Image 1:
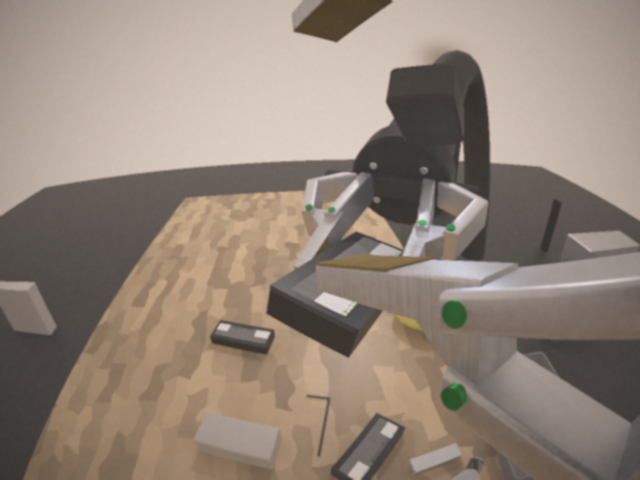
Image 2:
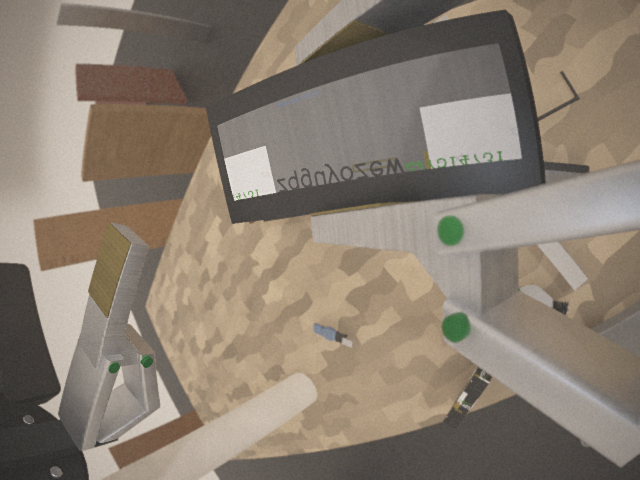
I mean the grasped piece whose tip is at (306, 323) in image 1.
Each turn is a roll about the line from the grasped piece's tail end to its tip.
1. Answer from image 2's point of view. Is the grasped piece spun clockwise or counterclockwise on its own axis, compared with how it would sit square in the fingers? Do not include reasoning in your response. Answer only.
counterclockwise
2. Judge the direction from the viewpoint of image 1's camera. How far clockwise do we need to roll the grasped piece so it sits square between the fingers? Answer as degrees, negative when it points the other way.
-12
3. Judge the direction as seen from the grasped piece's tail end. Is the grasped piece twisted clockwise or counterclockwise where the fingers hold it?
counterclockwise
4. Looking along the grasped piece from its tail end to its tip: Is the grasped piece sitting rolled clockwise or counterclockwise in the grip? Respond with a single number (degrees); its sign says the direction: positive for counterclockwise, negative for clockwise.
+12
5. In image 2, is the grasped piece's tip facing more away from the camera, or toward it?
away
